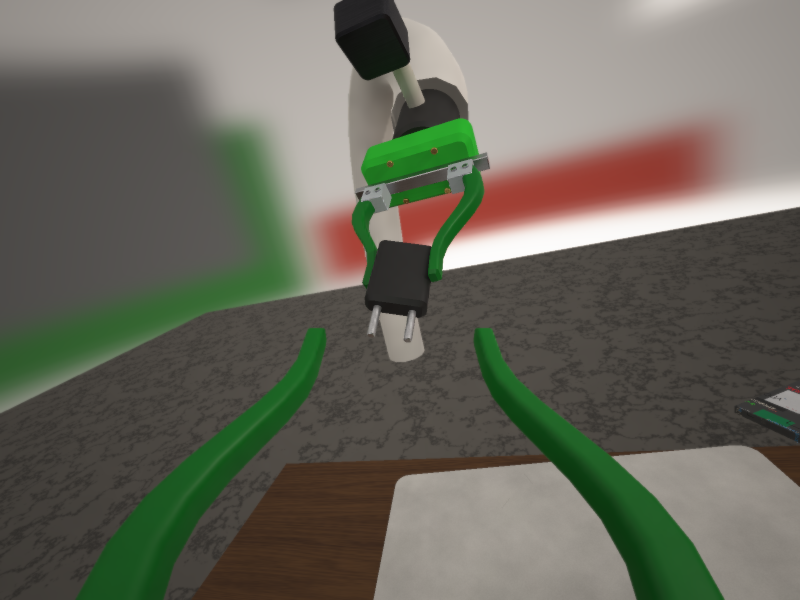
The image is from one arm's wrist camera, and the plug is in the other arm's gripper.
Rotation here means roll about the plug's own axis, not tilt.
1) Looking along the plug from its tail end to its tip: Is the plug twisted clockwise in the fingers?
No
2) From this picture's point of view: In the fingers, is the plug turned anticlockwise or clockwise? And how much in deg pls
23 degrees clockwise
